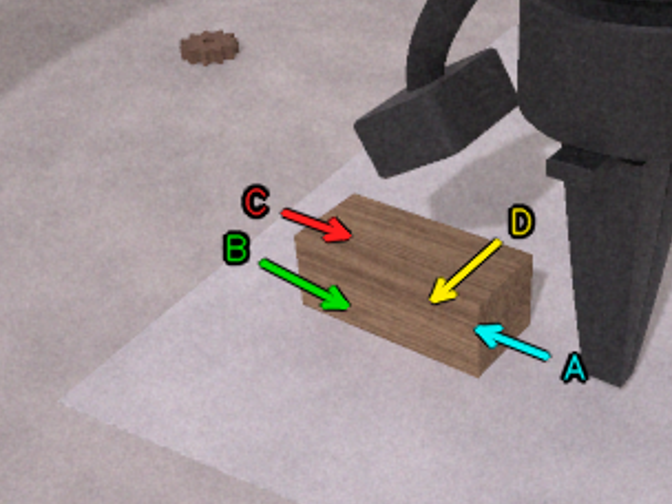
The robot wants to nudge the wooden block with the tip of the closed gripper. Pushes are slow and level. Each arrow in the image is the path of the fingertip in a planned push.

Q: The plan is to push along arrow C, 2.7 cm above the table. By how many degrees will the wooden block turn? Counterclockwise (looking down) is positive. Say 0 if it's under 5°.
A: 0
